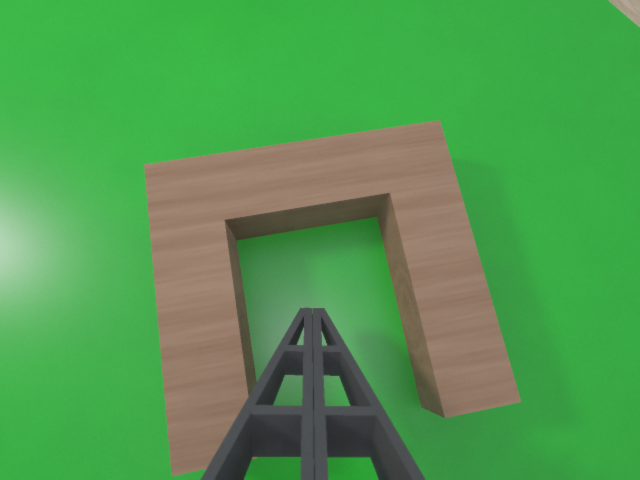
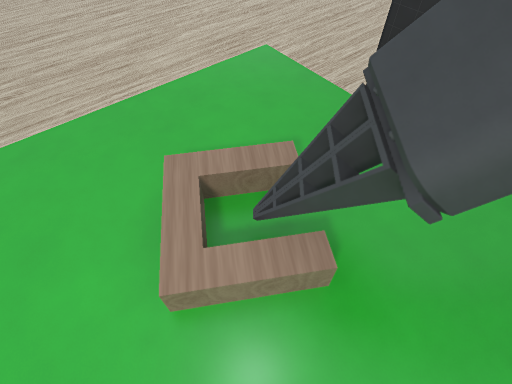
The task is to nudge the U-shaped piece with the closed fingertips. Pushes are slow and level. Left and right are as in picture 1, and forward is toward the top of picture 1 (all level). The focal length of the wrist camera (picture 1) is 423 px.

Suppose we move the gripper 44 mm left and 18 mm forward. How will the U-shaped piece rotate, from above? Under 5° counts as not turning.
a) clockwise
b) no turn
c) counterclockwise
a

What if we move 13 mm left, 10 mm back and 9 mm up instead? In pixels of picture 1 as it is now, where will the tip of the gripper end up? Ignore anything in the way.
(275, 338)

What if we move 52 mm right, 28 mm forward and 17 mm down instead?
(434, 249)
